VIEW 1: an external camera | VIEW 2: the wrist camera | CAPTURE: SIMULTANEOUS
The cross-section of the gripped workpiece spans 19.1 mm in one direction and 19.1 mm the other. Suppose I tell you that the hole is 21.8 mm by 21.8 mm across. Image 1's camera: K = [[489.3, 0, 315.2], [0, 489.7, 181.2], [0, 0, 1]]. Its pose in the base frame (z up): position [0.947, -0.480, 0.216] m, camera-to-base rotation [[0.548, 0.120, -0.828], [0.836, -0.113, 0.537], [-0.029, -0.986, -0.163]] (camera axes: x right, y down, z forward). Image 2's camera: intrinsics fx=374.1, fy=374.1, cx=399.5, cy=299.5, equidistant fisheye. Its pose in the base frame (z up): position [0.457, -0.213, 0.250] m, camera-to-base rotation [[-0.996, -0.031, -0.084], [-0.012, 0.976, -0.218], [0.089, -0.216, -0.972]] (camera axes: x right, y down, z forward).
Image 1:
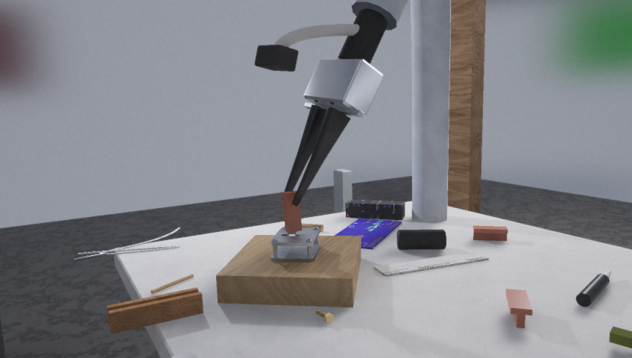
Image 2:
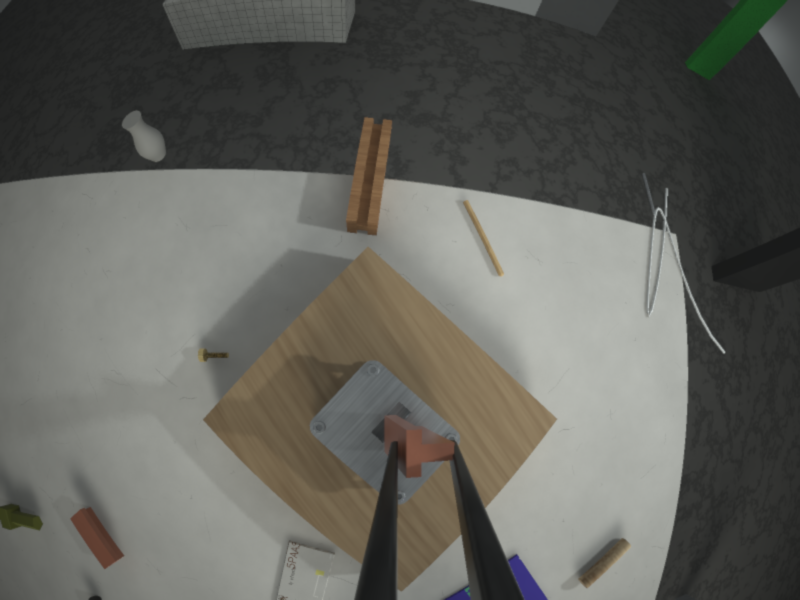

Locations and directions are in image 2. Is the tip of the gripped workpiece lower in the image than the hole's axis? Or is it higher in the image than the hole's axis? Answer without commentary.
Lower

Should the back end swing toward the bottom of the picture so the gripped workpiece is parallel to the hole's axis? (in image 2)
No

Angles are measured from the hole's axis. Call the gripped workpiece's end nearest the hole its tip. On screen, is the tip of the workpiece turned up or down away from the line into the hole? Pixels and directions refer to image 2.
up

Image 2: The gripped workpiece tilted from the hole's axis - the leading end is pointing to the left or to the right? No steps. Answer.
Left

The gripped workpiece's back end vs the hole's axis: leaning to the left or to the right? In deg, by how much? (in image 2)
Right, 7°

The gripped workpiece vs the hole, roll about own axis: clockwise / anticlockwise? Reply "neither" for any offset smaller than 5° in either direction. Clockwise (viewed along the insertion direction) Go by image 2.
Anticlockwise

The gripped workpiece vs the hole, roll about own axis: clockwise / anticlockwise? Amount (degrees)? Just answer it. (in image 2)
Anticlockwise, 42°

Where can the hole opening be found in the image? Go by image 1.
(291, 233)

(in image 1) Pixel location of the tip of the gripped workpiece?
(291, 231)

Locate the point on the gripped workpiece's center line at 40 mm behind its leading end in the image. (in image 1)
(289, 198)

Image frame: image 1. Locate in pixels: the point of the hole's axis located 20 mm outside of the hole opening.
(290, 217)

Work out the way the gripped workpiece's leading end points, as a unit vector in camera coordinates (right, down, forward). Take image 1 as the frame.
[0.07, 1.00, 0.04]

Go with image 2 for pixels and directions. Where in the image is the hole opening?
(400, 430)

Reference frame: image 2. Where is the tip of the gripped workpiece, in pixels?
(403, 433)

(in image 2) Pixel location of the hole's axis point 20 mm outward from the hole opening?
(404, 436)

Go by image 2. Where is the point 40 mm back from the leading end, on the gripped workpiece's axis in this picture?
(424, 448)

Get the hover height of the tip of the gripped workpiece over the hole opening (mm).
3.2 mm

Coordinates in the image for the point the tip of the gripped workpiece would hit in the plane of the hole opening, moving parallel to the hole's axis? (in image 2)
(402, 432)

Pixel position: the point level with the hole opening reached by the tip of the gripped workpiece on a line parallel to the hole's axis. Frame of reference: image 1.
(291, 233)
